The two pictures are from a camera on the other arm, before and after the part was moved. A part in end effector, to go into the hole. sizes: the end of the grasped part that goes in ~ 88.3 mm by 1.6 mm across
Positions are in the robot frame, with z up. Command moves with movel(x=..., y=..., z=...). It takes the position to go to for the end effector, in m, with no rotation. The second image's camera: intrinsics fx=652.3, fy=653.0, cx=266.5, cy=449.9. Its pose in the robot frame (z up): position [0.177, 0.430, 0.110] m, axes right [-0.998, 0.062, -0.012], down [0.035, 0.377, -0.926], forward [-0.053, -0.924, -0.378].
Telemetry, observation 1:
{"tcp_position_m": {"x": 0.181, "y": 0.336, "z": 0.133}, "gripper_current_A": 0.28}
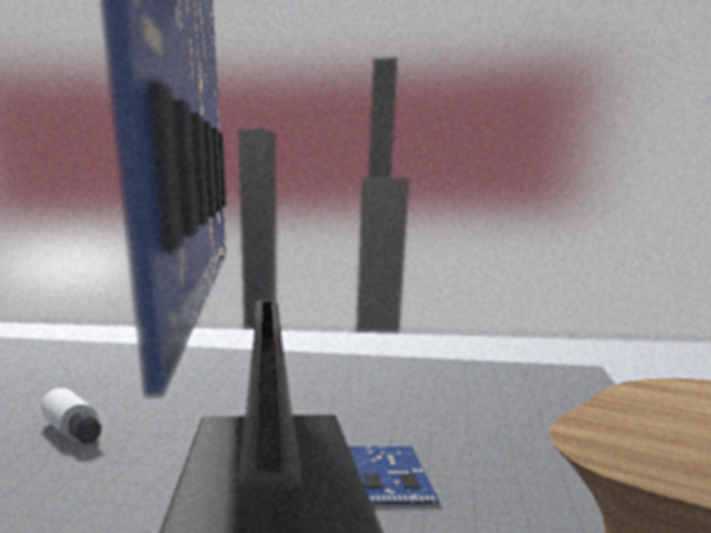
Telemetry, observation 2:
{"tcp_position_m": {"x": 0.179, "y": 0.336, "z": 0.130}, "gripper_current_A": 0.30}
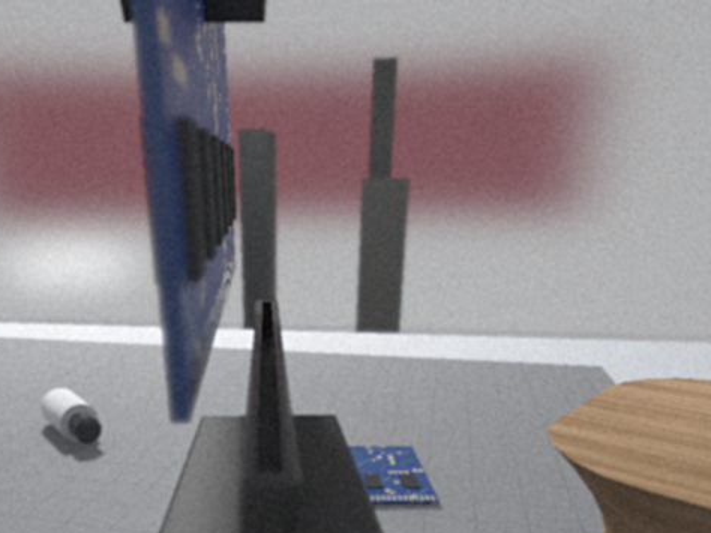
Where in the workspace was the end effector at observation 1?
{"x": 0.181, "y": 0.336, "z": 0.133}

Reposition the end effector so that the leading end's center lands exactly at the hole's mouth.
movel(x=0.172, y=0.341, z=0.126)

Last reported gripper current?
0.30 A

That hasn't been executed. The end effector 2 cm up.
movel(x=0.179, y=0.336, z=0.150)
